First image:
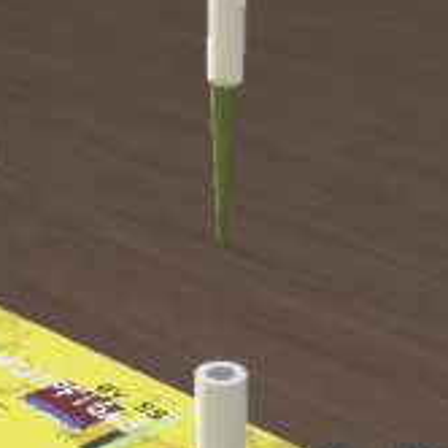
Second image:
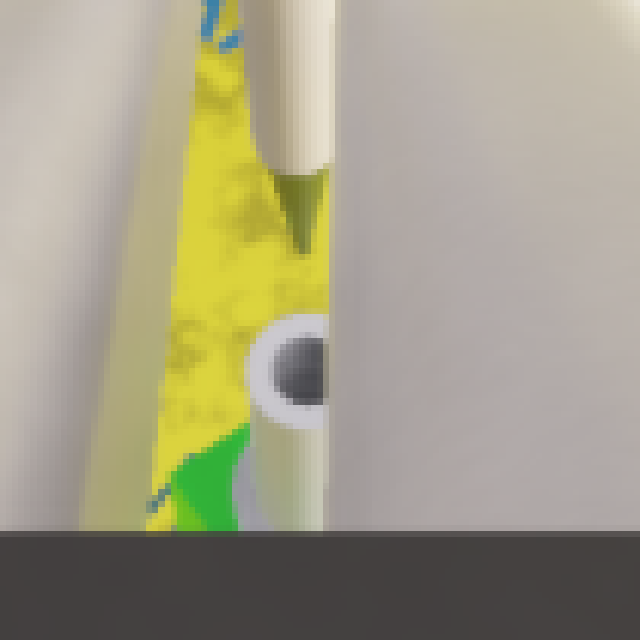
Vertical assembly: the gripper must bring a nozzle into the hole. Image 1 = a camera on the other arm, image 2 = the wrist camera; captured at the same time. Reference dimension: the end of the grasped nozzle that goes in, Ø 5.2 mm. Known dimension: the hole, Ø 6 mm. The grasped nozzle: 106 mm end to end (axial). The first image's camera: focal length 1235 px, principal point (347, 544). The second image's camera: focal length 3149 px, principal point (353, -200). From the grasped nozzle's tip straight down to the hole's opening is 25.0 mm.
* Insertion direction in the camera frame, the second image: [0.00, 0.52, 0.86]
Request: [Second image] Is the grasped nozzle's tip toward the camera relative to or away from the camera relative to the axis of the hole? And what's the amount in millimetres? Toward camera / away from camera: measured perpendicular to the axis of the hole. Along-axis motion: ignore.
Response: 0 mm
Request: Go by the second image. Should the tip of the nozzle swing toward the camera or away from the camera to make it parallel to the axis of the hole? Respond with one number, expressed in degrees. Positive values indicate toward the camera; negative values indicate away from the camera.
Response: +7.7
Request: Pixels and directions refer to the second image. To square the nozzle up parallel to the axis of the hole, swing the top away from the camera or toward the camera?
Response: Away
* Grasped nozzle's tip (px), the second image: (303, 249)
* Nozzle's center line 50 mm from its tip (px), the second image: (290, 28)
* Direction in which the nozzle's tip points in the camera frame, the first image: [-0.07, 0.89, 0.45]
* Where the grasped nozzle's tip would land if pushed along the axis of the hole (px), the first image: (221, 373)
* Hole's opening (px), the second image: (307, 370)
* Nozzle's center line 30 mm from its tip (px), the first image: (225, 74)
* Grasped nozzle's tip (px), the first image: (221, 249)
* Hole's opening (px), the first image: (221, 373)
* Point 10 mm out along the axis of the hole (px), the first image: (221, 325)
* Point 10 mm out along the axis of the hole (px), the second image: (305, 325)
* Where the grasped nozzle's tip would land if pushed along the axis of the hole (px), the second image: (306, 369)
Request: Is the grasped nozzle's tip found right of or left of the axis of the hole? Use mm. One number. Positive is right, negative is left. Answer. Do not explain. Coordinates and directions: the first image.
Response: 0
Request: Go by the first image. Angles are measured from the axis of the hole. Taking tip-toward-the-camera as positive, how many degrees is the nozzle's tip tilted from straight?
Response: 7.6 degrees
